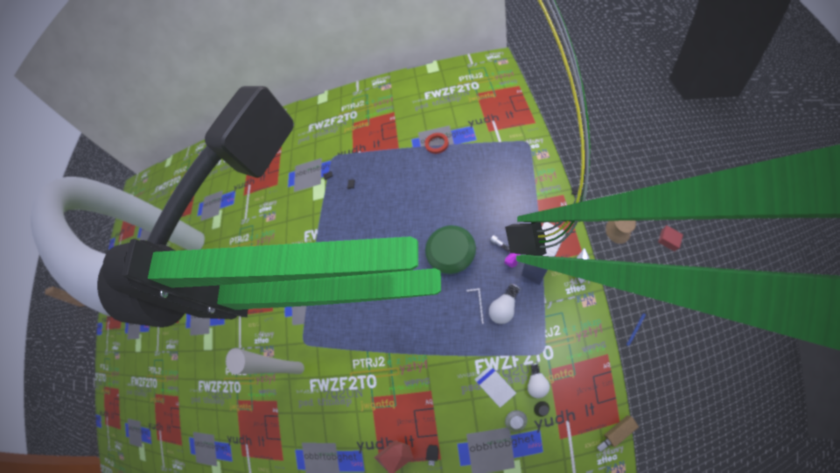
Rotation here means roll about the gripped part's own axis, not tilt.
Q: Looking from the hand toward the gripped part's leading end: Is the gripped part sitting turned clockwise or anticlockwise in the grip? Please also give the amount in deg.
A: anticlockwise, 17 deg

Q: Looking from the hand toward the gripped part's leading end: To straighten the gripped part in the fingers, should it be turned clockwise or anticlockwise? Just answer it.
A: clockwise

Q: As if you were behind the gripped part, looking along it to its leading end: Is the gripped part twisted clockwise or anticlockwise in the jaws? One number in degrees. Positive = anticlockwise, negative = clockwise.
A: 17
